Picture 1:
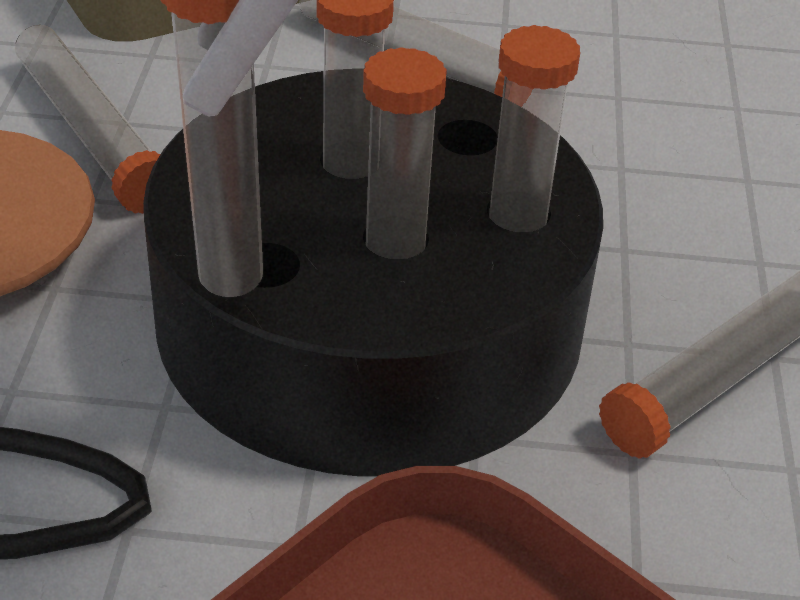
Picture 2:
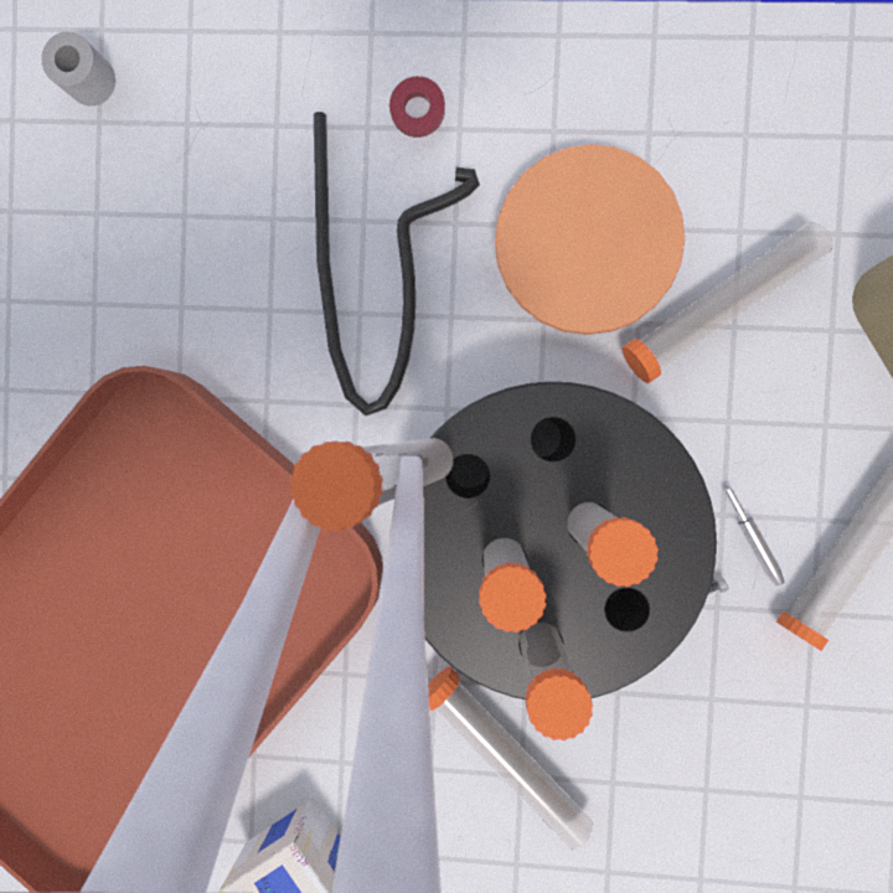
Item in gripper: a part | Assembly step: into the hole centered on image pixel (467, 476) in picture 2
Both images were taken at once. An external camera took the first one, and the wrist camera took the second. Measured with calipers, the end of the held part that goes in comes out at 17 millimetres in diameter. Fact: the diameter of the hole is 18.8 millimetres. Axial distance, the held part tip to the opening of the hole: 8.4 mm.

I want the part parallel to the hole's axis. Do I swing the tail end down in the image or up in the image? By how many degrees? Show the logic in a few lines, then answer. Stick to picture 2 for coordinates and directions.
Leading end at (432, 459)
50 mm back along its center line: (395, 469)
If it were straight, that would be at (420, 467)
The difference has a component of 2.1 px down in the image
At about 3.13 px/mm, that's 2.1 / 3.13 = 0.7 mm
Its tail end leans asin(0.7 / 50) = 1° that way, so its leading end points up in the image
Final answer: 1° up
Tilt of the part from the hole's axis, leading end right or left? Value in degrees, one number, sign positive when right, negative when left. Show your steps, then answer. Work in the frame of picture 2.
Leading end at (432, 459)
50 mm back along its center line: (395, 469)
If it were straight, that would be at (420, 467)
The difference has a component of 25.1 px left
At about 3.12 px/mm, that's 25.1 / 3.12 = 8.0 mm
Its tail end leans asin(8.0 / 50) = 9° that way, so its leading end points right
Final answer: 9
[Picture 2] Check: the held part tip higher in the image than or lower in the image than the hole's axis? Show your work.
Leading end at (432, 459), hole at (467, 476)
Gap along the axis ≈ 8.4 mm
Pushed straight in, it lands at (434, 458)
Its miss has a component of 17.8 px up in the image
Scale that way ≈ 2.4 px/mm
Offset = 17.8 / 2.4 = 7.4 mm
Final answer: higher
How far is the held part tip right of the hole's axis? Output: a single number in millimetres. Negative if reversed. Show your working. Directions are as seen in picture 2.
Leading end at (432, 459), hole at (467, 476)
Gap along the axis ≈ 8.4 mm
Pushed straight in, it lands at (434, 458)
Its miss has a component of 33.6 px left
Scale that way ≈ 2.4 px/mm
Offset = 33.6 / 2.4 = 14.0 mm
Final answer: -14.0
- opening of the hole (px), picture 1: (265, 264)
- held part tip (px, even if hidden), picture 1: (230, 274)
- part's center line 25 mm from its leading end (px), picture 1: (226, 210)
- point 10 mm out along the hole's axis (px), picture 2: (467, 478)
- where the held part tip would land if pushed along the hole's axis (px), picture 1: (232, 297)
